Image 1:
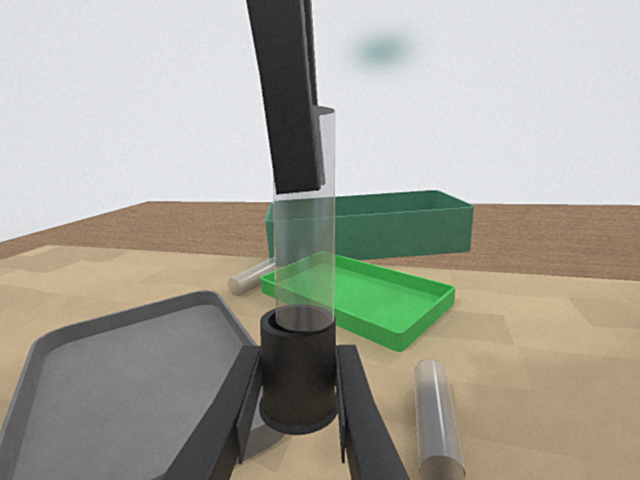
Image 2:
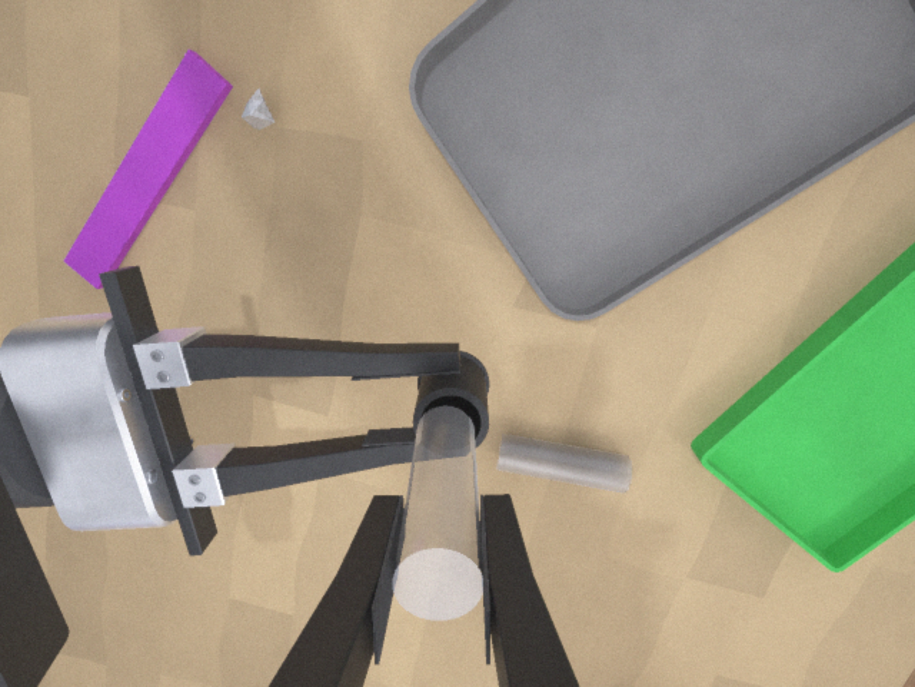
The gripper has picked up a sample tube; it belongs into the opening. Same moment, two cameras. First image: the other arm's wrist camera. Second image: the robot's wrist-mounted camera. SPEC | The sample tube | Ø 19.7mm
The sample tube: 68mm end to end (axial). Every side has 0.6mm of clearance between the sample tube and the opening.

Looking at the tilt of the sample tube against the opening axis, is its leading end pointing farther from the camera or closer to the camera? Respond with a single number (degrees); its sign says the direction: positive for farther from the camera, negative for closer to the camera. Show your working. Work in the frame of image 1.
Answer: If it were straight, the sample tube would be seen about 65° from end-on
It's seen about 66° from end-on
Its tail end leans 66 - 65 = 1° farther from the camera, so its leading end points closer to the camera
So: -1
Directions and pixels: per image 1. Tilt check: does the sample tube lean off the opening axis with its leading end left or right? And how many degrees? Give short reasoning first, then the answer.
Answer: Leading end at [305, 320]
30 mm back along its center line: [304, 234]
If it were straight, that would be at [304, 234]
The difference has a component of 0.1 px right
At about 3.08 px/mm, that's 0.1 / 3.08 = 0.0 mm
Its tail end leans asin(0.0 / 30) = 0° that way
So: 0°
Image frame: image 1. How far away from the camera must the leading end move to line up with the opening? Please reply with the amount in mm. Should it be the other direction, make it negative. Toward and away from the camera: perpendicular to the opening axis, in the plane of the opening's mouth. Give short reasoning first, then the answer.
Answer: Image 1: leading end at [305, 320], opening at [298, 319]
Image 2: leading end at [445, 430], opening at [450, 423]
Let g be the gap along the axis, d the offset away from image 1's camera, and s the offset to the right in image 1
s ≈ 2.5 mm
In image 1 it looks -0.7 mm out along the axis: 0.91 g + 0.42 d = -0.7
In image 2 it looks -1.6 mm across the axis (right is positive): 0.98 d + 0.2 s = -1.6
Solving: g = 0.2 mm, d = -2.1 mm
So: 2.1
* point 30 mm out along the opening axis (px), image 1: [296, 234]
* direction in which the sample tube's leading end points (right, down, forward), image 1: [0.00, 0.98, 0.19]
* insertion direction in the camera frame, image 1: [0.00, 0.98, 0.21]
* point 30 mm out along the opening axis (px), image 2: [447, 472]
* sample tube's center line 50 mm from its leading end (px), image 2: [440, 528]
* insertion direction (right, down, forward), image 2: [0.02, -0.32, 0.95]
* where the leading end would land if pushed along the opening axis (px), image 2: [445, 430]
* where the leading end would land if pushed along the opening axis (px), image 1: [305, 321]
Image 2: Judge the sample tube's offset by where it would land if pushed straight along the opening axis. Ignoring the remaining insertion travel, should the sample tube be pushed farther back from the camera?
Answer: No.
